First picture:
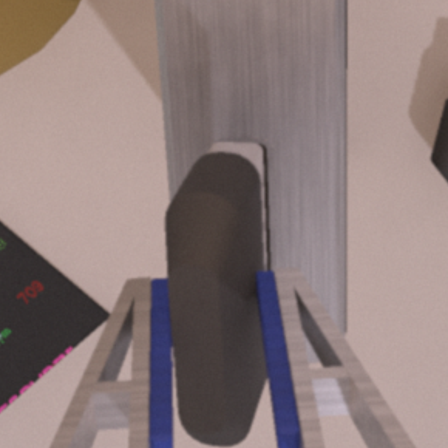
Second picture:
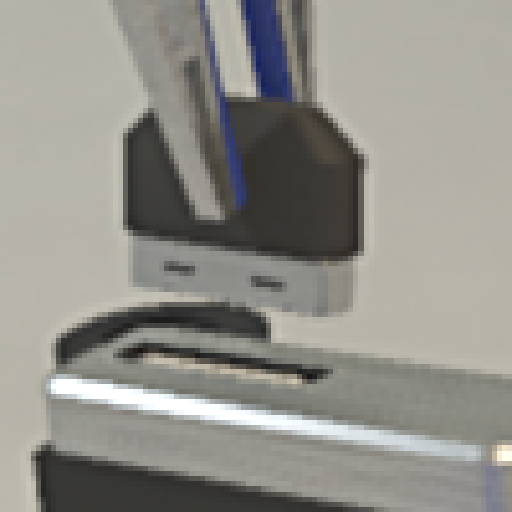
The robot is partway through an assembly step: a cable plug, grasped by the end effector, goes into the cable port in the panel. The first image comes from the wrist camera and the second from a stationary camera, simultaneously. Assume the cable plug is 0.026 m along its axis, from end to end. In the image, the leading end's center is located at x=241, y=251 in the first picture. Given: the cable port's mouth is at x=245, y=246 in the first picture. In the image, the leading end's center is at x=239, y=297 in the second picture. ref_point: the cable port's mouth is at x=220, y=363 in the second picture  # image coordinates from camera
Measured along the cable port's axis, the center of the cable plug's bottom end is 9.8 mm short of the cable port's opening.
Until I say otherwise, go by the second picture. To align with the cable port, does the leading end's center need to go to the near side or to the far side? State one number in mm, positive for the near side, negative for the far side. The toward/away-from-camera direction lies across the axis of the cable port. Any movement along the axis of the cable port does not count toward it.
-3.0

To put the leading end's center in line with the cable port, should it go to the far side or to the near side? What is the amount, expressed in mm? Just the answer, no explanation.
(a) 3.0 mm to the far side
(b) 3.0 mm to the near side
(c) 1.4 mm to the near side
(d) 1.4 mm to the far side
a

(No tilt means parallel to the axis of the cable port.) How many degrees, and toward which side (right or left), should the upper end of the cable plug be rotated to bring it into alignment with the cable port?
7° to the left

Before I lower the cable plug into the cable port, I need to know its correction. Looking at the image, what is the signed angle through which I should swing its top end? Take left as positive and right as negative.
7°

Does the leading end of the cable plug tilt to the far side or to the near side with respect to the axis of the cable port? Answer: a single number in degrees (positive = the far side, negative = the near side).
-5

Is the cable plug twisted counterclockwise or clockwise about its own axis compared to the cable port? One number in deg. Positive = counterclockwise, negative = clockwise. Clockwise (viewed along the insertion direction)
0
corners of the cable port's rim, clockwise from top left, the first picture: x=215, y=143, x=267, y=143, x=273, y=340, x=226, y=340
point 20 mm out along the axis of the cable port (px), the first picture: x=237, y=319
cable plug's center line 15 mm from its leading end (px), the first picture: x=218, y=305
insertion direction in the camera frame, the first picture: [0.11, -0.46, 0.88]
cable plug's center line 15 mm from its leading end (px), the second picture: x=240, y=184
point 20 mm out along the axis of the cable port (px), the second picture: x=204, y=219
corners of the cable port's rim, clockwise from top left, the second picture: x=108, y=357, x=141, y=341, x=337, y=370, x=305, y=387
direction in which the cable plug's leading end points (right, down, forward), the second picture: [0.00, 0.98, 0.19]
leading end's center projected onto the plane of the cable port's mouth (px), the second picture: x=247, y=368
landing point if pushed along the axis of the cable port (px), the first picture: x=245, y=218
